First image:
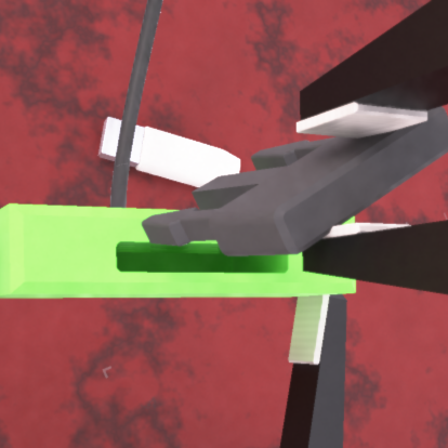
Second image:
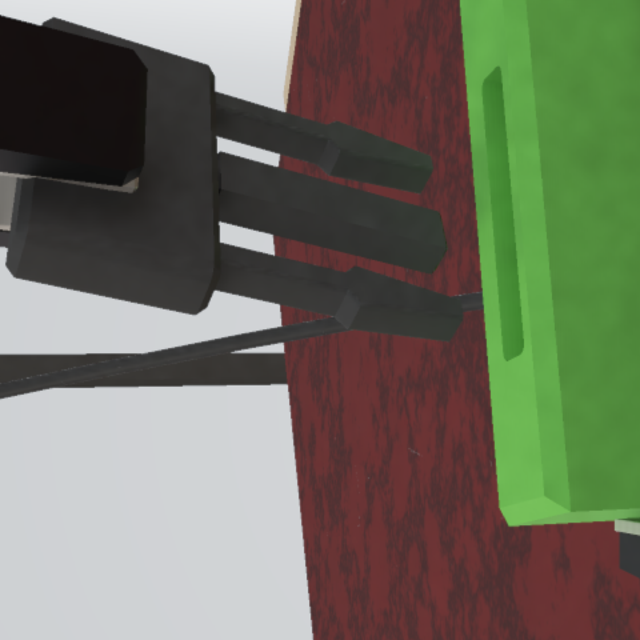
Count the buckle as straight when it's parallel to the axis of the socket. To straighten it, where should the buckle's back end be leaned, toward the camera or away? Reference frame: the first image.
It should be leaned toward the camera.
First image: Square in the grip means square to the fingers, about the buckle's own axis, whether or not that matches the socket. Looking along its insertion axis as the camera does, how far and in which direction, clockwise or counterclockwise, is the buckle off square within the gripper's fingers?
It's 30.2° counterclockwise off square in the fingers.
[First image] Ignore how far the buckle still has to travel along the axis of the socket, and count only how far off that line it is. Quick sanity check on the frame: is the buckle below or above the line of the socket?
Above
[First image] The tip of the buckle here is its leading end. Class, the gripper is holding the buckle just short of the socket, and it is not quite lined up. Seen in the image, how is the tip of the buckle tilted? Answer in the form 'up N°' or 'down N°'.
up 5.1°
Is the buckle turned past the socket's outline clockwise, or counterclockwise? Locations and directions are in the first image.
counterclockwise
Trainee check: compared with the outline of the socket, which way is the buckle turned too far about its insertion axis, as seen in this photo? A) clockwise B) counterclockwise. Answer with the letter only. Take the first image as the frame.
B
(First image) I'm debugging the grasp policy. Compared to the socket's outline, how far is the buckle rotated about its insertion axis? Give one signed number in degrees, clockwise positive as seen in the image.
-29.9°
